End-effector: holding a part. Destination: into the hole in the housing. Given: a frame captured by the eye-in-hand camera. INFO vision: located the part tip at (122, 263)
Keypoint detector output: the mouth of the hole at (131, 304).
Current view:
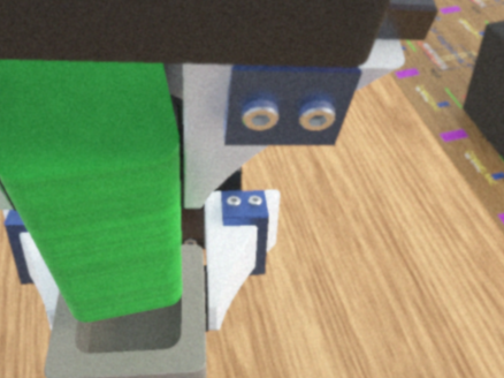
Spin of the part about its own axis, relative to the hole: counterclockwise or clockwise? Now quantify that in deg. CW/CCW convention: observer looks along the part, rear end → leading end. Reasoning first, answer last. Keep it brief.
Across its leading end, its midline runs from (67, 273) to (175, 253)
Matched to the hole, that would run from (67, 264) to (176, 262)
So it's rolled about 10° counterclockwise
So: 10 degrees counterclockwise

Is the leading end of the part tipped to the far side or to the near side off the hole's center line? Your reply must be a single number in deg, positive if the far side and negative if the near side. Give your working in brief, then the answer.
Leading end at (122, 263)
50 mm back along its center line: (97, 158)
If it were straight, that would be at (95, 121)
The difference has a component of 33.5 px to the near side
At about 3.28 px/mm, that's 33.5 / 3.28 = 10.2 mm
Its rear end leans asin(10.2 / 50) = 12° that way, so its leading end points to the far side
So: +12

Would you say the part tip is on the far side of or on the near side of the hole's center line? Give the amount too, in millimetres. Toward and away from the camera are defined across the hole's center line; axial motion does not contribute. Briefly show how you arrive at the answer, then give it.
Leading end at (122, 263), hole at (131, 304)
Gap along the axis ≈ 21.0 mm
Pushed straight in, it lands at (130, 304)
Its miss has a component of 0.0 px to the near side
Scale that way ≈ 2.86 px/mm
Offset = 0.0 / 2.86 = 0.0 mm
So: 0.0 mm

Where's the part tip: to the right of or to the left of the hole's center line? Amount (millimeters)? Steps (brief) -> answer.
Leading end at (122, 263), hole at (131, 304)
Gap along the axis ≈ 21.0 mm
Pushed straight in, it lands at (130, 304)
Its miss has a component of 0.2 px left
Scale that way ≈ 3.47 px/mm
Offset = 0.2 / 3.47 = 0.1 mm
So: 0.1 mm left

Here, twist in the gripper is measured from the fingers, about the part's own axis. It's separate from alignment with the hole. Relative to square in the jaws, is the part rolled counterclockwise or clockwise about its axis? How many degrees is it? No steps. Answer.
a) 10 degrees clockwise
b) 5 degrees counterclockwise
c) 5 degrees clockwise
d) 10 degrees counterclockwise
d

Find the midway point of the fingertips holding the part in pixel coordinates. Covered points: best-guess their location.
(103, 183)

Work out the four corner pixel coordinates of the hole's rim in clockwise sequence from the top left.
(85, 265), (181, 261), (181, 348), (72, 354)

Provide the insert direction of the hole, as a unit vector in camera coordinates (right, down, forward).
[-0.06, 0.69, 0.72]

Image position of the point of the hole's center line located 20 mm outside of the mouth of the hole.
(123, 265)

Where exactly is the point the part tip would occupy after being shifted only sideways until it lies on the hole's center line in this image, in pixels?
(123, 263)
